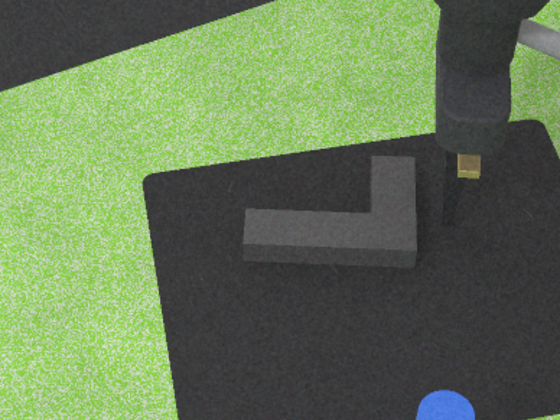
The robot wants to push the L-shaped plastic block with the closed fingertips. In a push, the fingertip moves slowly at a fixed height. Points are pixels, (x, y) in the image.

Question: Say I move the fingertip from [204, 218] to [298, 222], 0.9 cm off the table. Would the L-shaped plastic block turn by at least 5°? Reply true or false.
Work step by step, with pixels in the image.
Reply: In the image, it goes mostly right.
The center of mass is at [349, 224].
The push's line passes through the center of mass.
Pushing right, through the center of mass, slides it with almost no turn.
Answer: false
